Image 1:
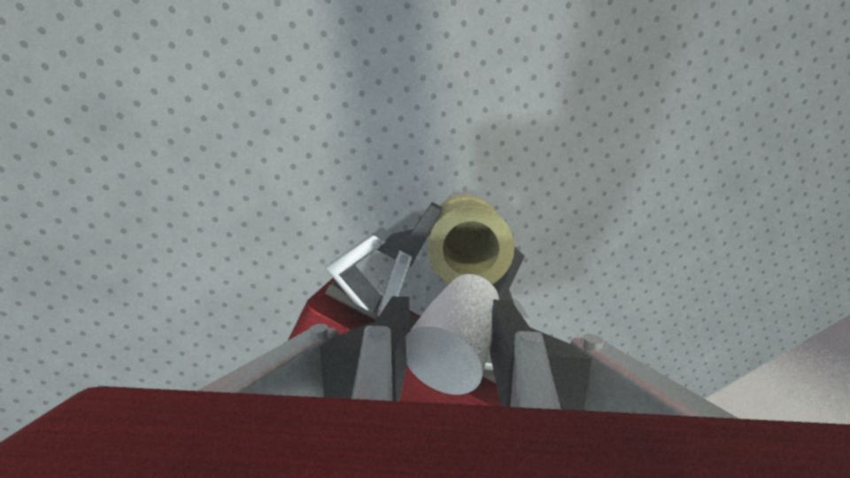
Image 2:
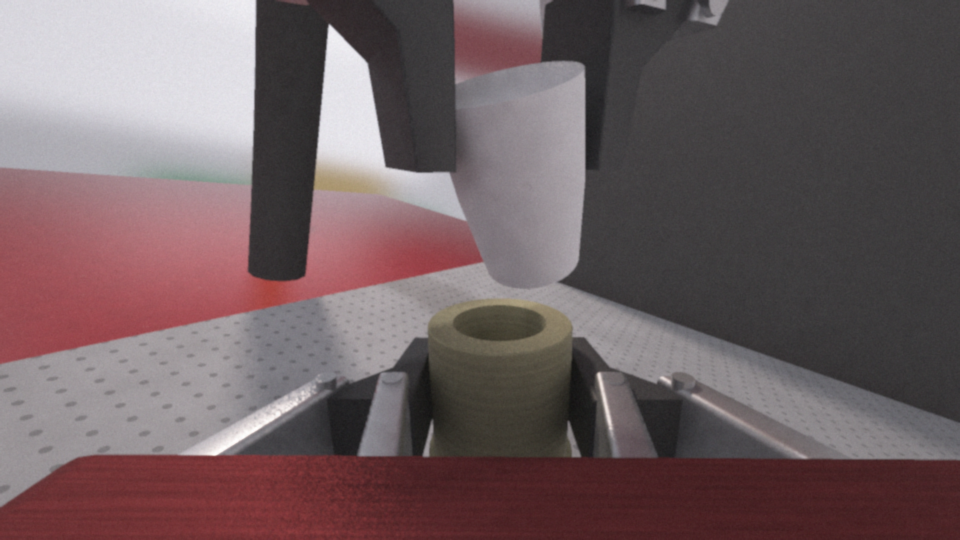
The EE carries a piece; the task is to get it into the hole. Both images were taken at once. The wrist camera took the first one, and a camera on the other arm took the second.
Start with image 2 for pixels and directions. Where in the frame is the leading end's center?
(531, 259)
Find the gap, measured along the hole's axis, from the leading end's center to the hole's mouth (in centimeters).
2.00 cm
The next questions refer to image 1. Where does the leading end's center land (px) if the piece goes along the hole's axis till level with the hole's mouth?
(469, 280)
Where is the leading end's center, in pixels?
(473, 296)
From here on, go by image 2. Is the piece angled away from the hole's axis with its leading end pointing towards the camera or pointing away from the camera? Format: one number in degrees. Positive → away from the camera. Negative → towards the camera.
23
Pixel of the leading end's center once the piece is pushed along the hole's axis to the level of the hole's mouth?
(530, 342)
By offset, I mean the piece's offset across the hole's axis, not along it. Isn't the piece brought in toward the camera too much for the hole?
Yes
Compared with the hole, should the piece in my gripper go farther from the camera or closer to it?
It should go farther from the camera.
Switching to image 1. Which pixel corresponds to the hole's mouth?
(470, 249)
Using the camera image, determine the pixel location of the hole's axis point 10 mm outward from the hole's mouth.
(472, 254)
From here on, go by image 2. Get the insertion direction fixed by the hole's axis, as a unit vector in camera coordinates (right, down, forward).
[0.02, 0.97, 0.25]
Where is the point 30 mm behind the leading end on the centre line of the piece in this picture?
(509, 121)
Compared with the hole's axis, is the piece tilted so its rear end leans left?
yes
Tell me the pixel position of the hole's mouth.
(499, 320)
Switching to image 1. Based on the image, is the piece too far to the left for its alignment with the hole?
Yes
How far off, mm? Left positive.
4.0 mm
